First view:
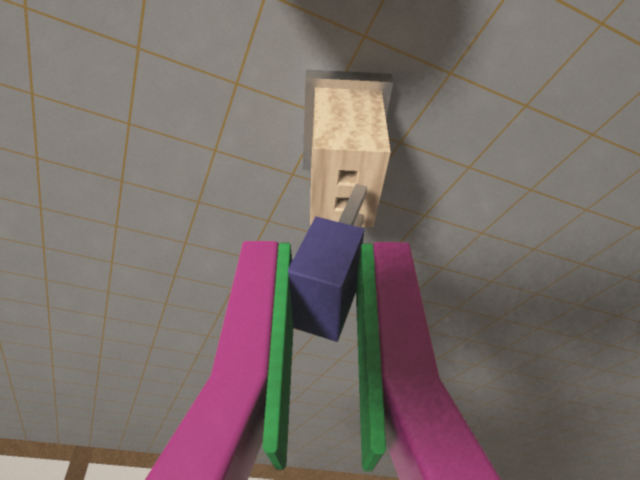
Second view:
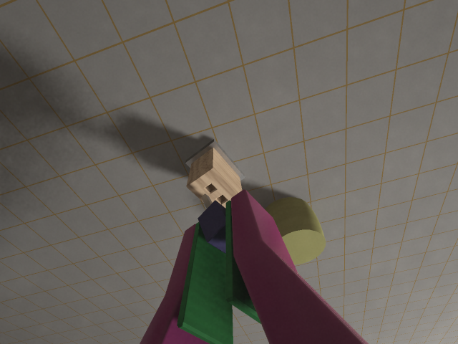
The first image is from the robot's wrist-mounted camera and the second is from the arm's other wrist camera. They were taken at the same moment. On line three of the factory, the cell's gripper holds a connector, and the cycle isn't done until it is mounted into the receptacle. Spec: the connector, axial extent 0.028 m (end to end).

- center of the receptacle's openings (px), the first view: (346, 191)
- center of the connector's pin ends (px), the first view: (359, 203)
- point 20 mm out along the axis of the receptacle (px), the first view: (349, 269)
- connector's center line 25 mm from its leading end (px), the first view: (319, 296)
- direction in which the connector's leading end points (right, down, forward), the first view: [0.33, -0.68, 0.66]
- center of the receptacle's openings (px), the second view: (216, 194)
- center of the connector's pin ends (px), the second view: (211, 201)
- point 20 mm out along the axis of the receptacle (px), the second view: (216, 228)
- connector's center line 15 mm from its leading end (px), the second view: (222, 221)
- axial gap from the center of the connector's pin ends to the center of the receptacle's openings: 3.3 mm
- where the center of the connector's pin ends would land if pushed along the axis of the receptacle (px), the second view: (211, 197)
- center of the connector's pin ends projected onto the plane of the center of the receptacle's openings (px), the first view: (358, 192)

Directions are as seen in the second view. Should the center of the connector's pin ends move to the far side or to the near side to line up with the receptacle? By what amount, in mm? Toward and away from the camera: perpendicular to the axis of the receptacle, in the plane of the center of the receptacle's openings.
near side, 1.6 mm

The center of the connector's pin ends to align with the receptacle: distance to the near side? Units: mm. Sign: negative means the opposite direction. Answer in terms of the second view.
+1.6

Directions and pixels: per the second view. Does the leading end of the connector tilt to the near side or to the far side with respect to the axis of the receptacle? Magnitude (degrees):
far side, 10°

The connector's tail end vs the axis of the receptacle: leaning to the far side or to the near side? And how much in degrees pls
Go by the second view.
near side, 10°

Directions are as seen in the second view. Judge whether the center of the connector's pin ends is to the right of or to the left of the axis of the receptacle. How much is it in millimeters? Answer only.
left, 2.1 mm

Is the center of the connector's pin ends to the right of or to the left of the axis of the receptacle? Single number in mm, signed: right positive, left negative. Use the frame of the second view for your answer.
-2.1

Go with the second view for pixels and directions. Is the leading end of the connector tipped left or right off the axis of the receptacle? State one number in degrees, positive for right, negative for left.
-17

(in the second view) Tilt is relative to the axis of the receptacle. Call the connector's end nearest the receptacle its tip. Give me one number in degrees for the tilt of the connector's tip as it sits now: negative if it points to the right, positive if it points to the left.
+17°

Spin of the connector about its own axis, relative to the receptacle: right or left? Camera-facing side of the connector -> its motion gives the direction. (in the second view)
left

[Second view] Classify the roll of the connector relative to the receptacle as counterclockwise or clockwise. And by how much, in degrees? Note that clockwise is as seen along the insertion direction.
counterclockwise, 3°
